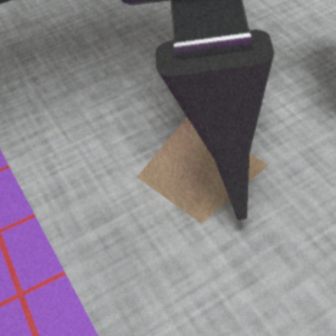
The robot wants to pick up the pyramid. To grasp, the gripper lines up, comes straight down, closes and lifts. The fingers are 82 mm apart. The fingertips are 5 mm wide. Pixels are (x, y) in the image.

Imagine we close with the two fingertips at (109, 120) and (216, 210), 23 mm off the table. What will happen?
The fingers miss it, and close on air.
